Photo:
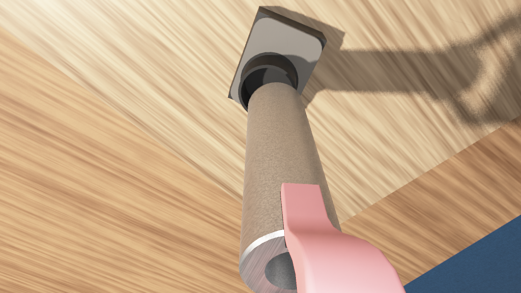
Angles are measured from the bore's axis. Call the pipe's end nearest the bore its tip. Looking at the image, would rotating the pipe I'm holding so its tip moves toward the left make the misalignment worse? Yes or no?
Yes
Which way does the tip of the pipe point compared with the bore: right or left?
Left
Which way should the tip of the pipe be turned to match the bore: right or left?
Right
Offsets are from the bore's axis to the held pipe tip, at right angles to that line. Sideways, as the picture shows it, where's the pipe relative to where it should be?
Too far right
